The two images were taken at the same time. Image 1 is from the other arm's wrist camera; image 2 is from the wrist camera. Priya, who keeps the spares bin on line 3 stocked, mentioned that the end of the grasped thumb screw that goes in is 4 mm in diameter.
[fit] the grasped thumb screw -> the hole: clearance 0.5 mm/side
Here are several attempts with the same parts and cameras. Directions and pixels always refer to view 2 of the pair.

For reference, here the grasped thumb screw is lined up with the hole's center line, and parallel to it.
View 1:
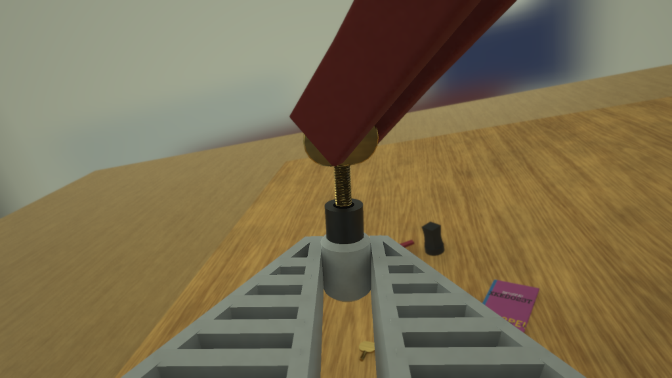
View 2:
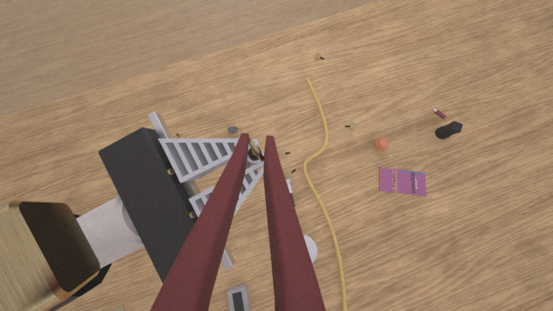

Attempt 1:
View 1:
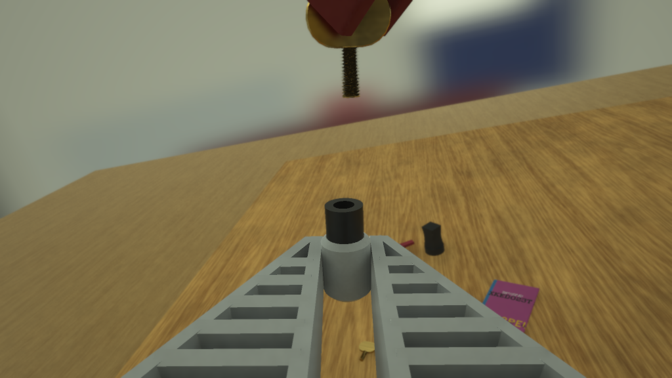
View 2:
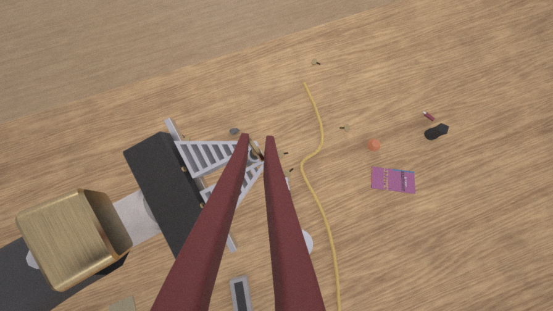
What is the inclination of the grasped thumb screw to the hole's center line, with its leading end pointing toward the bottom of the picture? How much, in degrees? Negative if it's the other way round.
0
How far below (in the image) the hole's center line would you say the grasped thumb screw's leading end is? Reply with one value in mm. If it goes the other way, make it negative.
3
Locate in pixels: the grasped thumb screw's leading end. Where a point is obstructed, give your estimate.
[254, 152]

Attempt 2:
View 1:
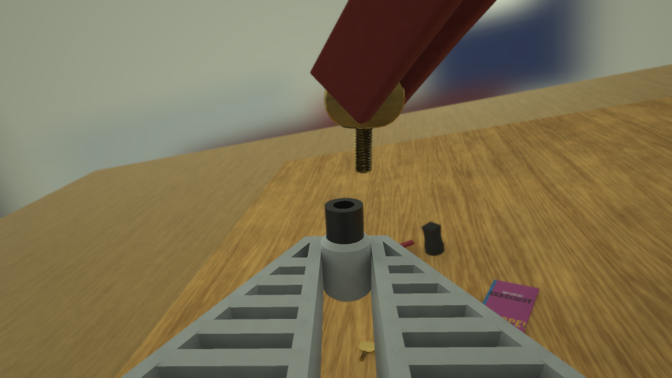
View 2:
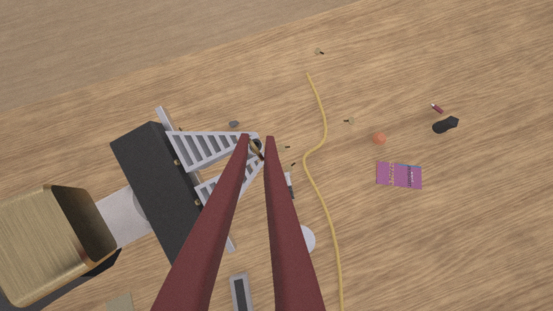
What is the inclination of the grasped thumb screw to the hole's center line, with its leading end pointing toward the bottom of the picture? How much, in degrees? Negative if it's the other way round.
-3
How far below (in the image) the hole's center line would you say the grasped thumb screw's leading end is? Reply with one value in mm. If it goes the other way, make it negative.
5
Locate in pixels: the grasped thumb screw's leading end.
[255, 150]
